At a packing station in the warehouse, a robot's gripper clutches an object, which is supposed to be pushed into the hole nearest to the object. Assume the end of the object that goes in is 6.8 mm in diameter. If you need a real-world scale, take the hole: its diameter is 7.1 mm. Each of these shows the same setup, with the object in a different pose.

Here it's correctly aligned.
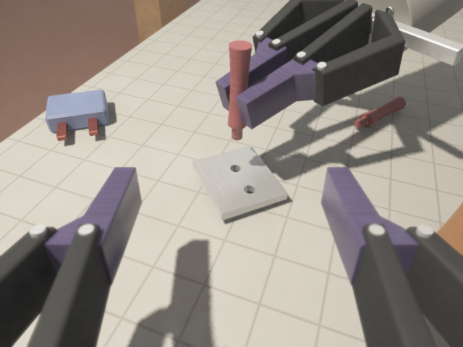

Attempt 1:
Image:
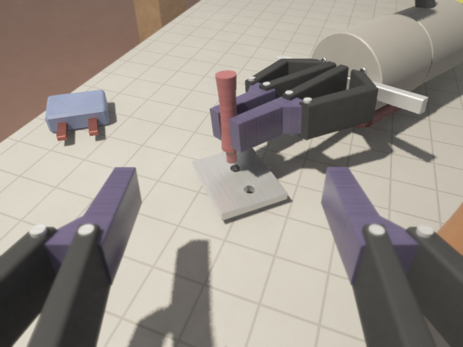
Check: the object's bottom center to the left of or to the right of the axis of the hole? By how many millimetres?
2.7 mm left
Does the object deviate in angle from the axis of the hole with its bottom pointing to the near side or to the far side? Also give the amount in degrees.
5° to the near side
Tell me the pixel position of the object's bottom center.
(231, 160)
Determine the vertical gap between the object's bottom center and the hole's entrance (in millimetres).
8.2

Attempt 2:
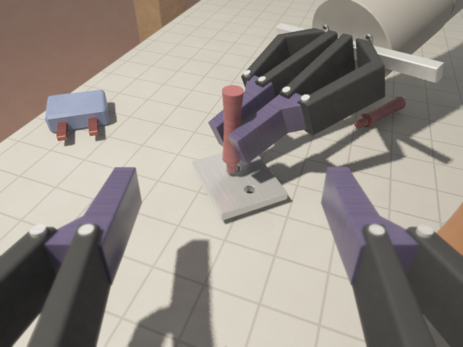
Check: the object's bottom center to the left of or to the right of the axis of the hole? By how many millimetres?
2.8 mm left
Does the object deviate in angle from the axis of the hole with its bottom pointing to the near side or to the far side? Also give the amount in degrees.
0°
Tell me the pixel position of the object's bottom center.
(231, 170)
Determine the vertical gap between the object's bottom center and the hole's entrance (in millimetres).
3.0

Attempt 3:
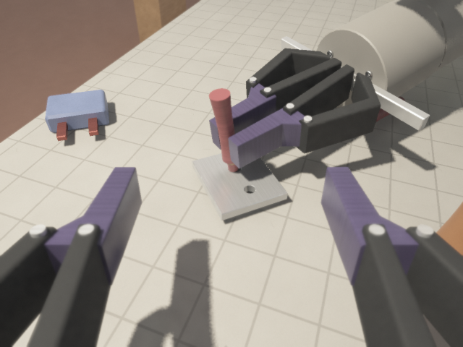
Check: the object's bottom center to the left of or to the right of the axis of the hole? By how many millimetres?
1.5 mm left
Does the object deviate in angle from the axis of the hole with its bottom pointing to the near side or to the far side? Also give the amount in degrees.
3° to the far side
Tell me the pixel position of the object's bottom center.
(233, 168)
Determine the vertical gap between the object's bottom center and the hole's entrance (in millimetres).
0.7
